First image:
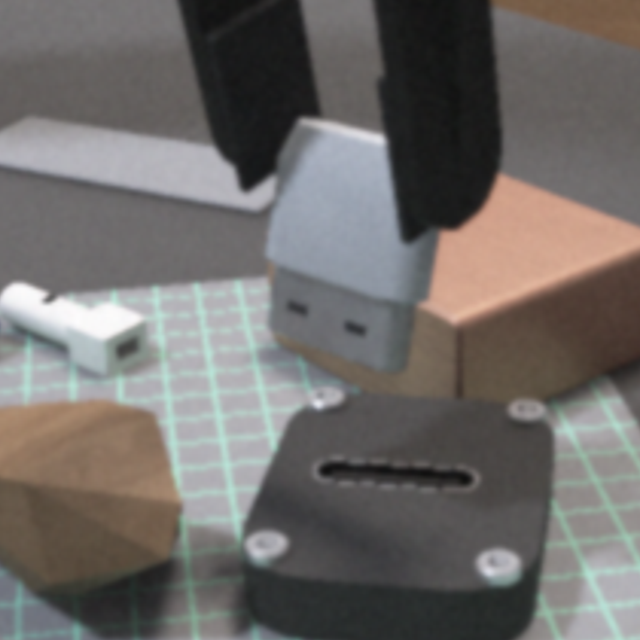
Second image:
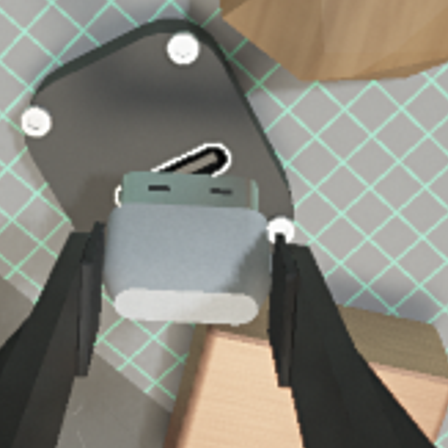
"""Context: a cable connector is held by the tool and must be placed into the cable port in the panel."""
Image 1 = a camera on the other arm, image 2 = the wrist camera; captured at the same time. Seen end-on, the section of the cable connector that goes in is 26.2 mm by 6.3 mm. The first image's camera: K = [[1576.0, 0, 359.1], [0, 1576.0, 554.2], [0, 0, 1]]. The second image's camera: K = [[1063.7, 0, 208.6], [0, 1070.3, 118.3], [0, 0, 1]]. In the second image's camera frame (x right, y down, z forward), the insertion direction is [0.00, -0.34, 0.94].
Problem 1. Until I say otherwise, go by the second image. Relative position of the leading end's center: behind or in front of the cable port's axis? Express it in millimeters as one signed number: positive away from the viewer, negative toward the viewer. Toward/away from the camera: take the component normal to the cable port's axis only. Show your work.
The second image: leading end at (189, 185), cable port at (172, 178)
The first image: leading end at (334, 348), cable port at (395, 474)
Let g be the gap along the axis, d the offset away from the second image's camera, and s the offset to the right in the second image
s ≈ 3.6 mm
In the second image it looks 1.2 mm out along the axis: 0.39 g + 0.92 d - 0.02 s = 1.2
In the first image it looks 19.3 mm out along the axis: 0.85 g + 0.4 d + 0.33 s = 19.3
Solving: g = 25.8 mm, d = -9.6 mm
Answer: -9.6

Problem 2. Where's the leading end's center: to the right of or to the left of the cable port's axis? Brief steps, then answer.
Leading end at (189, 185), cable port at (172, 178)
Gap along the axis ≈ 25.8 mm
Pushed straight in, it lands at (191, 137)
Its miss has a component of 16.7 px to the right
Scale that way ≈ 4.61 px/mm
Offset = 16.7 / 4.61 = 3.6 mm
Answer: right

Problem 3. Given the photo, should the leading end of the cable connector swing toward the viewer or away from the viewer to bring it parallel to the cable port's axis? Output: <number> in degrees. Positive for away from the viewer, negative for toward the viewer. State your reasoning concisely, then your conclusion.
Leading end at (189, 185)
30 mm back along its center line: (186, 299)
If it were straight, that would be at (187, 258)
The difference has a component of 44.0 px away from the viewer
At about 5.33 px/mm, that's 44.0 / 5.33 = 8.3 mm
Its tail end leans asin(8.3 / 30) = 16° that way, so its leading end points toward the viewer
Answer: +16

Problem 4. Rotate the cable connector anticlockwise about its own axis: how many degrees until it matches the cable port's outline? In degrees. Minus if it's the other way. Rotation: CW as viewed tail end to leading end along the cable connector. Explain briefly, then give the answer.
Across its leading end, its midline runs from (122, 182) to (256, 189)
Matched to the cable port, that would run from (131, 209) to (250, 161)
So it's rolled about 31° clockwise
Answer: +31
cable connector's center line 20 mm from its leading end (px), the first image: (354, 217)
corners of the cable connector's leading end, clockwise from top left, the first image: (259, 327), (286, 324), (413, 370), (387, 375)
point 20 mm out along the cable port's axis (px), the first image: (394, 365)
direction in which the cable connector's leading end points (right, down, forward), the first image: [-0.15, 0.92, 0.37]
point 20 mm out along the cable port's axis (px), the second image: (169, 217)
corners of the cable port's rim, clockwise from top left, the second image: (112, 191), (219, 140), (232, 165), (126, 215)
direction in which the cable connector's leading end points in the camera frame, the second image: [0.00, -0.59, 0.81]
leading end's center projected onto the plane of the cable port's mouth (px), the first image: (340, 492)

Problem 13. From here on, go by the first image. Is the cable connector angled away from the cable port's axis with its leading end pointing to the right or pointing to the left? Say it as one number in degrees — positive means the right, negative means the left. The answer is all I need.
-10

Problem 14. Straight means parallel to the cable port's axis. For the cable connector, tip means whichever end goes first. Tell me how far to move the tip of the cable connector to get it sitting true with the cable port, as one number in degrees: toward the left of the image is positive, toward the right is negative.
-10°
